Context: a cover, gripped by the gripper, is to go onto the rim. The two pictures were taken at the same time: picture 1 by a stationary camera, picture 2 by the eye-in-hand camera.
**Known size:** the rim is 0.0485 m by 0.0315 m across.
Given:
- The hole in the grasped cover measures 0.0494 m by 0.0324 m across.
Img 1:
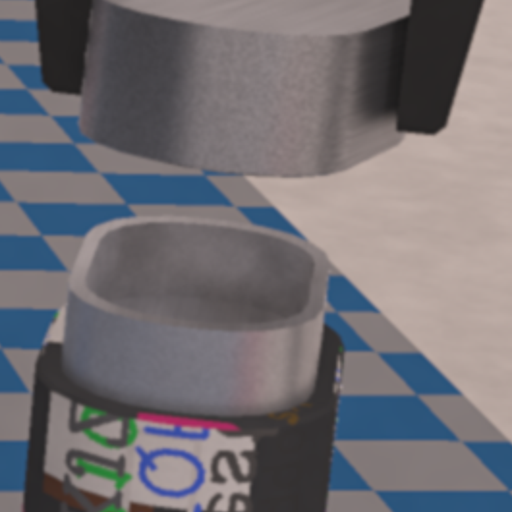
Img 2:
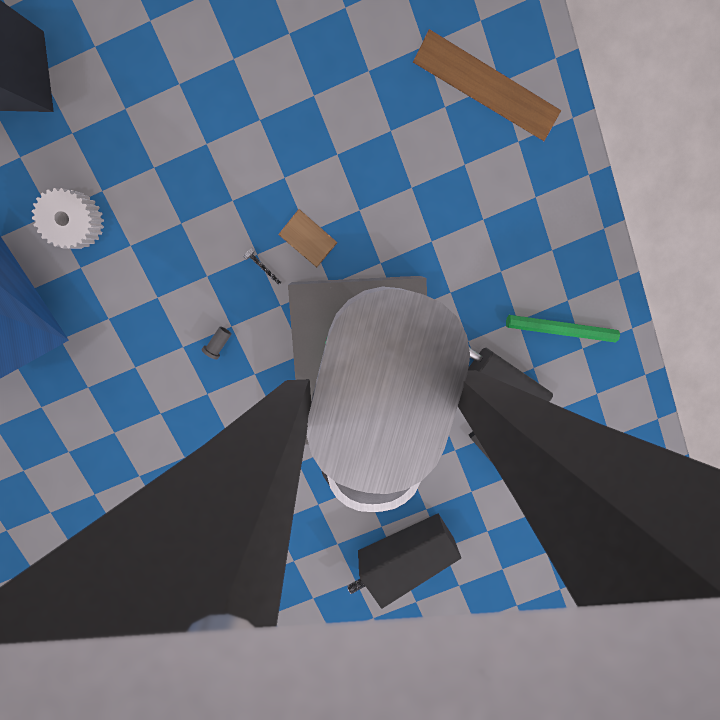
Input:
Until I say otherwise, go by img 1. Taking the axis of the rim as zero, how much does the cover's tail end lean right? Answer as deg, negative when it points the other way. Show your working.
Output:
Leading end at (244, 133)
10 mm back along its center line: (253, 58)
If it were straight, that would be at (251, 59)
The difference has a component of 1.5 px right
At about 7.65 px/mm, that's 1.5 / 7.65 = 0.2 mm
Its tail end leans asin(0.2 / 10) = 1° that way, so its leading end points left
Answer: +1
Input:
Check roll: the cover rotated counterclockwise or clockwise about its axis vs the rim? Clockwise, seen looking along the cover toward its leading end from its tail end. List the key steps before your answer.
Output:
Across its leading end, its midline runs from (118, 108) to (373, 158)
Matched to the rim, that would run from (108, 115) to (380, 151)
So it's rolled about 17° clockwise
Answer: clockwise
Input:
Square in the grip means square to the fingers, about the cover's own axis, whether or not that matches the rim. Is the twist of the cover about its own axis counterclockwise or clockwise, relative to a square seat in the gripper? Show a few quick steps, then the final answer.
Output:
Across its leading end, its midline runs from (118, 108) to (373, 158)
Square in the fingers, that would run from (108, 115) to (380, 151)
So it's rolled about 17° clockwise
Answer: clockwise
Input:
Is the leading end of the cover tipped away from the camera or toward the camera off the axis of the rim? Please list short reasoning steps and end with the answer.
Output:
If it were straight, the cover would be seen about 76° from end-on
It's seen about 78° from end-on
Its tail end leans 78 - 76 = 2° away from the camera, so its leading end points toward the camera
Answer: toward
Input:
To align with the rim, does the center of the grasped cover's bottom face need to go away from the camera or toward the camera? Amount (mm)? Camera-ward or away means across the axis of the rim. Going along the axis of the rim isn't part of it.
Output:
toward, 25.1 mm
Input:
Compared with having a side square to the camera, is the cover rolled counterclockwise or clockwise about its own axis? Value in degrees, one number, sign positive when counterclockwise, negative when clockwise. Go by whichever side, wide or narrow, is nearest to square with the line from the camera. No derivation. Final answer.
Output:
-20
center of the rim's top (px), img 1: (201, 270)
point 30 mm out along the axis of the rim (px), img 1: (225, 38)
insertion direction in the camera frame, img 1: [-0.09, 0.96, 0.27]
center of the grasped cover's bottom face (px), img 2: (381, 379)
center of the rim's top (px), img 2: (373, 444)
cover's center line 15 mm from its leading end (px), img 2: (386, 392)
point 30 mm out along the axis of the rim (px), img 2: (380, 490)
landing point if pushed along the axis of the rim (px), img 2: (378, 369)
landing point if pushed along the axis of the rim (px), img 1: (235, 219)
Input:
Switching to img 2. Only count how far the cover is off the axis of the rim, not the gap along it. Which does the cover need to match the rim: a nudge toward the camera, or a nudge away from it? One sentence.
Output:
It needs a nudge away from the camera.
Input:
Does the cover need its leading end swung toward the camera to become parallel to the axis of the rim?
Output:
yes
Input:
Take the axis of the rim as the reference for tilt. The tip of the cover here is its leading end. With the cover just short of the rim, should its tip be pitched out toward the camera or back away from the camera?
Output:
Out toward the camera
